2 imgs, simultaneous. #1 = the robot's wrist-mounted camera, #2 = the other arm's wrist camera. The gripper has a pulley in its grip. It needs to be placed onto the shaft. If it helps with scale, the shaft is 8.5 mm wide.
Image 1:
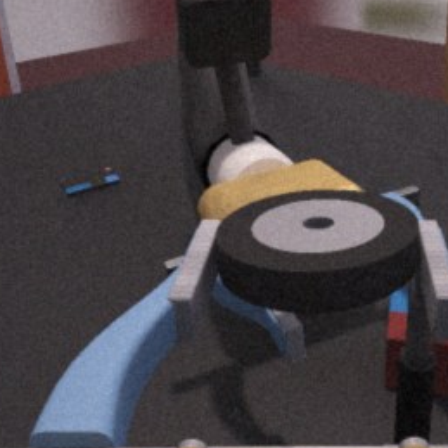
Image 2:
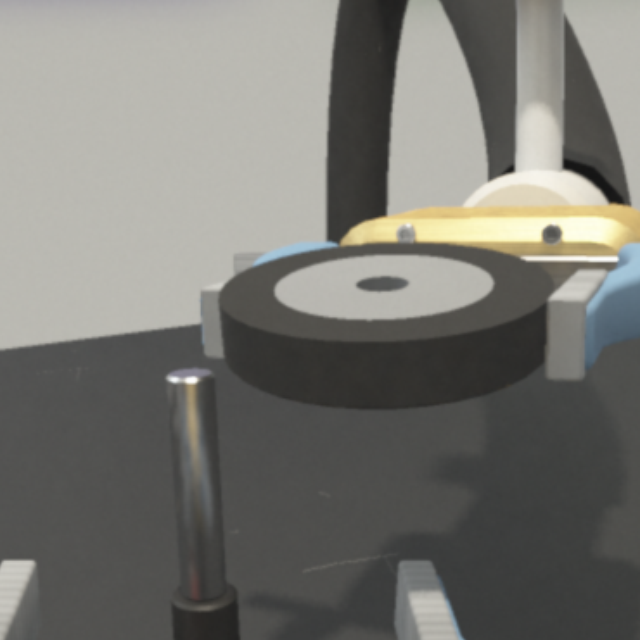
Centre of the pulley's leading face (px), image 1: (319, 259)
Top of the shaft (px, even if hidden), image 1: (425, 247)
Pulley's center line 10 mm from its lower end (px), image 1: (318, 225)
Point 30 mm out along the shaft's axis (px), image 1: (431, 158)
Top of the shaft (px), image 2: (190, 373)
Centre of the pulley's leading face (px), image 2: (384, 344)
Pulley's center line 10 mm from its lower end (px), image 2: (382, 288)
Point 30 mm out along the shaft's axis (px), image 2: (179, 201)
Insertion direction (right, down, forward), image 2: [0.04, 0.97, 0.22]
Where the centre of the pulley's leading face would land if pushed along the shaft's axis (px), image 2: (384, 369)
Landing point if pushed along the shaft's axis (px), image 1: (319, 272)

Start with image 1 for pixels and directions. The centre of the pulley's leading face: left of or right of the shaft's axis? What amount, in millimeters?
Left, 31 mm

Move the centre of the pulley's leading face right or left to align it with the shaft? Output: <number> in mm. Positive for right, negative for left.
+31

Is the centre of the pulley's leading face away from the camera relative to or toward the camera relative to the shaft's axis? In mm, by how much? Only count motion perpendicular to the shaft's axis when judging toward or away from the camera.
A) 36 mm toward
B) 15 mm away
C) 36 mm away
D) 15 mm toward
D

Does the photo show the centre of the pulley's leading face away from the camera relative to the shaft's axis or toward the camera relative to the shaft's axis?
Toward

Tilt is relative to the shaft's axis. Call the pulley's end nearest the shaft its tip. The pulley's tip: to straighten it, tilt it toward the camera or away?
Away, by 9°.

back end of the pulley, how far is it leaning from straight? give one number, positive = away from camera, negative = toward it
+9°

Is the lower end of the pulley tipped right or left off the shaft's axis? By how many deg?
Right, 3 degrees

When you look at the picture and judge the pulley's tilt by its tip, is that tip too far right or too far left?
The tip is too far right.

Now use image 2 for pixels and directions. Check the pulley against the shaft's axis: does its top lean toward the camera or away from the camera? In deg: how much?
Toward, 9 degrees

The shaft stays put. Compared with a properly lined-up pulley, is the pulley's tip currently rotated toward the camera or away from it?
The tip is rotated 9° away from the camera.

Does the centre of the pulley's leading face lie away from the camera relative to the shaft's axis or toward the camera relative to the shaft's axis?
Toward

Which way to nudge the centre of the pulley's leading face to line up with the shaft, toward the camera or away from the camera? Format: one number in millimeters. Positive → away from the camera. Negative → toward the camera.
+2
